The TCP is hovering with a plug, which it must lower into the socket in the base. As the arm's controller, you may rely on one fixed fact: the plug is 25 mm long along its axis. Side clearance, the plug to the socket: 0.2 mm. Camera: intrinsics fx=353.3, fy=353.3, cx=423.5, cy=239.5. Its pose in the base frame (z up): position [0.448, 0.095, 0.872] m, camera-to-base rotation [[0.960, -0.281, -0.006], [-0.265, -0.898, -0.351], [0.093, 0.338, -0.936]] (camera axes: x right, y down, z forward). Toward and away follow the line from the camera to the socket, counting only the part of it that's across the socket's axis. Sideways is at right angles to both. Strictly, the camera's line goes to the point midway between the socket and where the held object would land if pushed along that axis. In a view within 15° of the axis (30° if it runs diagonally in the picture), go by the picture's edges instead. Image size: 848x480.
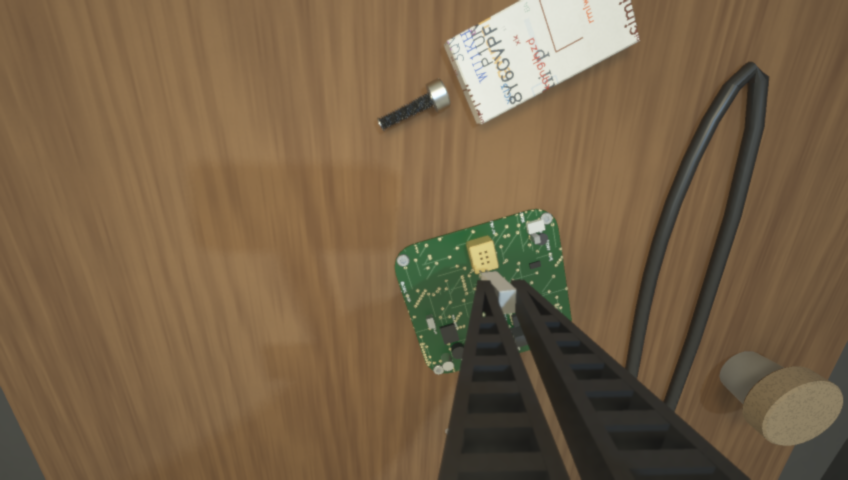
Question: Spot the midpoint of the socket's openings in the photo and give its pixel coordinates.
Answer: [484, 258]
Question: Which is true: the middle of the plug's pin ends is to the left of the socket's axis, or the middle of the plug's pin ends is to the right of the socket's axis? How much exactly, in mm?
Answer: left, 5 mm
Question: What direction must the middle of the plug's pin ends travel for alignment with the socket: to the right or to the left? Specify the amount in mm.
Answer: right, 5 mm
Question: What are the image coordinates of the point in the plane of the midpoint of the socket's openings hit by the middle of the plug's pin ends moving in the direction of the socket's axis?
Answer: [475, 264]
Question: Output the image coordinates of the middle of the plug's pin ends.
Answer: [482, 276]
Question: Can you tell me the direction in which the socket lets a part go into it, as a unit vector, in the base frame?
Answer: [0.00, 0.00, -1.00]
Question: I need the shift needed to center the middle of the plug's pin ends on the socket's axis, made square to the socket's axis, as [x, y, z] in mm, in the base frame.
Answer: [4.4, 1.6, 0.0]
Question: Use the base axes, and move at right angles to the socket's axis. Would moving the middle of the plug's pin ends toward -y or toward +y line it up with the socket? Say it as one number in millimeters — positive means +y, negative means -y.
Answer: +2
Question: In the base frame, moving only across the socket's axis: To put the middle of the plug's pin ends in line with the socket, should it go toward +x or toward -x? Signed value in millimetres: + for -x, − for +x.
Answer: -4
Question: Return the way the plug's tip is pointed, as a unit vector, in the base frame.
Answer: [-0.11, -0.05, -0.99]
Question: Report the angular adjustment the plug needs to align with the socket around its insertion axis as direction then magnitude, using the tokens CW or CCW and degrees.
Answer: CCW 14
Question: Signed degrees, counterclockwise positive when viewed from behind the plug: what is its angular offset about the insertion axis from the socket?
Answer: -14
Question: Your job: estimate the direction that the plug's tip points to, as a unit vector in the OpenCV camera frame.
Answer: [-0.19, -0.26, 0.95]
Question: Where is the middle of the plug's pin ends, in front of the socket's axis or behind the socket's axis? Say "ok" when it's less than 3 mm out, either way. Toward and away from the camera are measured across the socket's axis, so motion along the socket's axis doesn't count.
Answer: ok
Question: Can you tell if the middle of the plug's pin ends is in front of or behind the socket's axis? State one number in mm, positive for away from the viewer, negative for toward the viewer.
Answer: 0
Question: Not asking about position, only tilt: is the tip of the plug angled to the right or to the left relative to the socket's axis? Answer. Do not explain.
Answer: left
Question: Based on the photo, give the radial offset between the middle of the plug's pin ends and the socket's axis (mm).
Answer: 5 mm
